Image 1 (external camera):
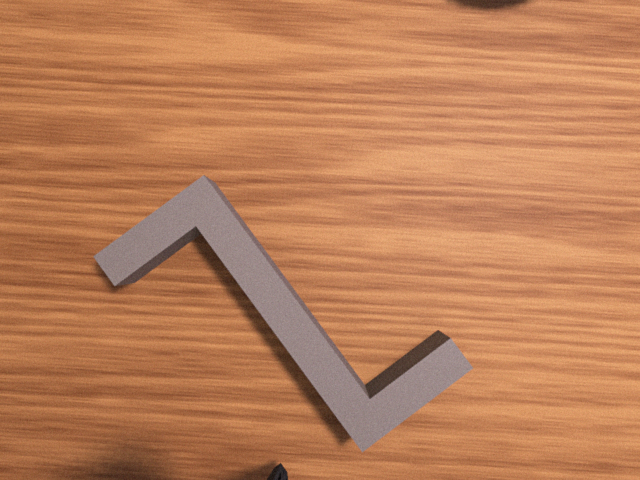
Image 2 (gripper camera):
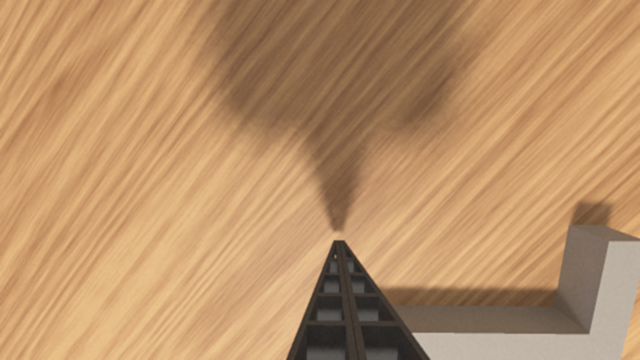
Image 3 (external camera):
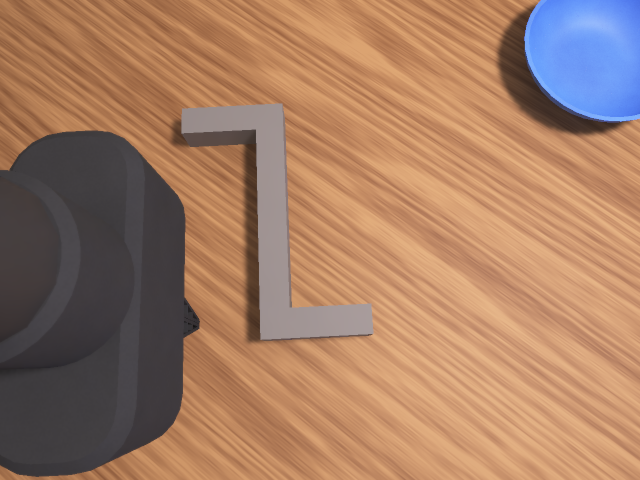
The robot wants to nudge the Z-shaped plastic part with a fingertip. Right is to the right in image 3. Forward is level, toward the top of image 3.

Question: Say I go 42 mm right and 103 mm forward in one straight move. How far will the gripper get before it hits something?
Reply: About 94 mm
